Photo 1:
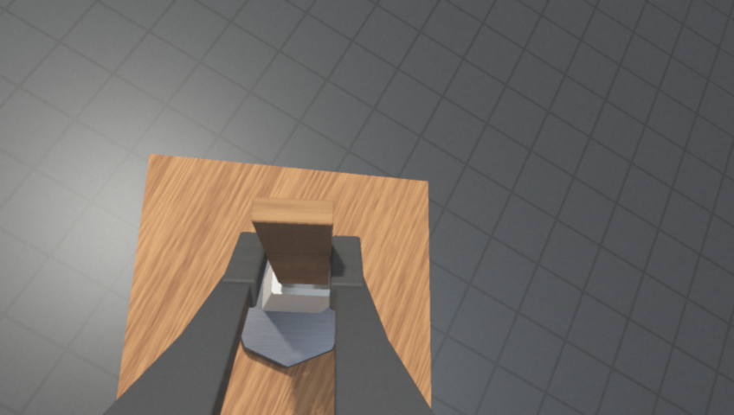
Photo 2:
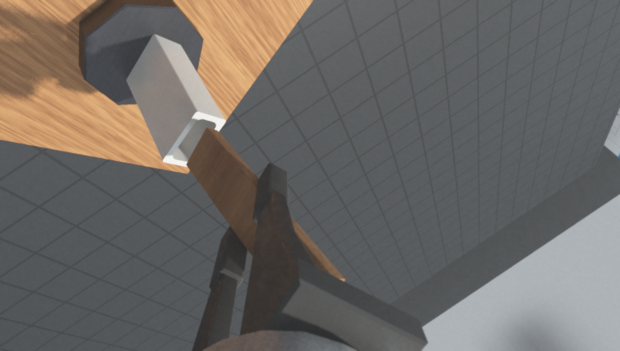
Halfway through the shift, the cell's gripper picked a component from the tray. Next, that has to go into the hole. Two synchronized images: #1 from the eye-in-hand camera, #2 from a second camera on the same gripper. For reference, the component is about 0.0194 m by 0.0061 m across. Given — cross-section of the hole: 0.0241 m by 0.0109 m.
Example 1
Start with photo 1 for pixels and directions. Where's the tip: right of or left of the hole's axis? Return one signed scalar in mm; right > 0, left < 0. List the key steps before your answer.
Tip at x=303, y=276, hole at x=309, y=275
Gap along the axis ≈ 8.7 mm
Pushed straight in, it lands at x=300, y=280
Its miss has a component of 8.9 px left
Scale that way ≈ 2.5 px/mm
Offset = 8.9 / 2.5 = 3.6 mm
So: -3.6
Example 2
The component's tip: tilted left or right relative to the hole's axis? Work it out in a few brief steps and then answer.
Tip at x=303, y=276
50 mm back along its center line: x=298, y=247
If it were straight, that would be at x=325, y=248
The difference has a component of 26.1 px left
At about 3.3 px/mm, that's 26.1 / 3.3 = 7.9 mm
Its rear end leans asin(7.9 / 50) = 9° that way, so its tip points right
So: Right
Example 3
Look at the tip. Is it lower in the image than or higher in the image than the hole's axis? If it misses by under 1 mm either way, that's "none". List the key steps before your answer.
Tip at x=303, y=276, hole at x=309, y=275
Gap along the axis ≈ 8.7 mm
Pushed straight in, it lands at x=300, y=280
Its miss has a component of 5.2 px down in the image
Scale that way ≈ 2.48 px/mm
Offset = 5.2 / 2.48 = 2.1 mm
So: Lower
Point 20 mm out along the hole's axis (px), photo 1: x=317, y=265
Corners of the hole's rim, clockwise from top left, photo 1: x=280, y=259, x=339, y=263, x=338, y=290, x=278, y=287
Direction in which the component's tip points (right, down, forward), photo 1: [-0.08, 0.28, 0.96]
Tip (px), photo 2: x=201, y=147
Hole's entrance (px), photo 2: x=194, y=141
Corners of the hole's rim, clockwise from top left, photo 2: x=198, y=117, x=218, y=123, x=190, y=162, x=170, y=158
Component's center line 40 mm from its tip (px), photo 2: x=247, y=205
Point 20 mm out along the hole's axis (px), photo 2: x=210, y=172
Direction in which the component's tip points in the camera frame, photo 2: [-0.56, -0.58, 0.59]
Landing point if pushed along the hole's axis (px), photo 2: x=194, y=134
